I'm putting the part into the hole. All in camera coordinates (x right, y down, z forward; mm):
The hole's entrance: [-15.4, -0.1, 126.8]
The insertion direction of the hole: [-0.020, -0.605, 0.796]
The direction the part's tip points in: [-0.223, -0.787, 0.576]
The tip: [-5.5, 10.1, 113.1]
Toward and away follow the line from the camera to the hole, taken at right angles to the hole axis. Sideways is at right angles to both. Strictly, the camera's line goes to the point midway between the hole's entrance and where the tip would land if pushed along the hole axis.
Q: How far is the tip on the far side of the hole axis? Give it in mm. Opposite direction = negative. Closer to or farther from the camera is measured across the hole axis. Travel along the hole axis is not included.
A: -1.2

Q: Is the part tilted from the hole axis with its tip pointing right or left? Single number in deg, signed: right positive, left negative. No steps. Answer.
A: -14

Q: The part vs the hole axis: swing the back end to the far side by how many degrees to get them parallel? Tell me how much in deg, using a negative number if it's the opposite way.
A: -15

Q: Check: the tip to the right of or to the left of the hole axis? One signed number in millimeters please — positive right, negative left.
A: 9.5
